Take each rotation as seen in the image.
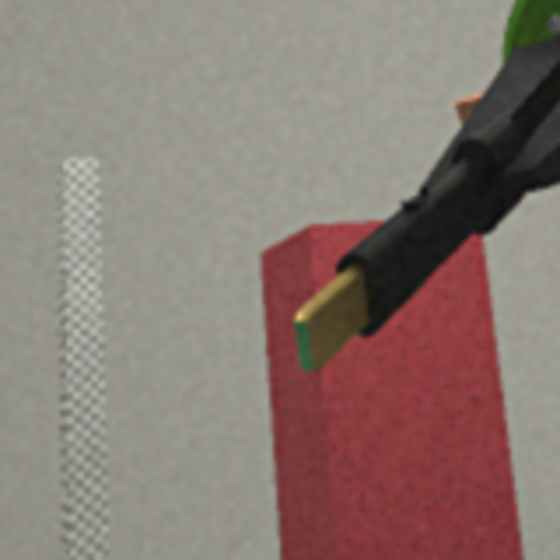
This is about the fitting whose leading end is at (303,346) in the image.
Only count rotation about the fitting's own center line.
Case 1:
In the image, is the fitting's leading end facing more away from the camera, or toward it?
Toward
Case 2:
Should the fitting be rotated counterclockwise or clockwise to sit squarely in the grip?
Counterclockwise
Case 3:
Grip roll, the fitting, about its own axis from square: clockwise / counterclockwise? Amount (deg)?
17° clockwise
